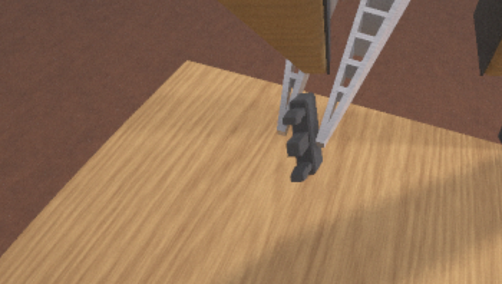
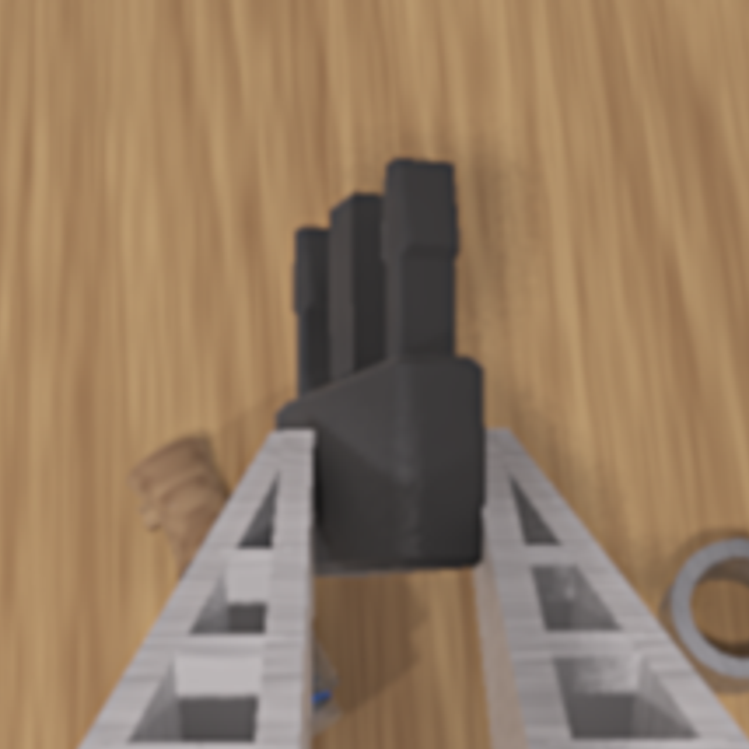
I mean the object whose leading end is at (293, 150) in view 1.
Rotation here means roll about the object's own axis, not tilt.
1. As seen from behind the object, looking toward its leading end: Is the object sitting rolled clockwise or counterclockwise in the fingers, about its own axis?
clockwise
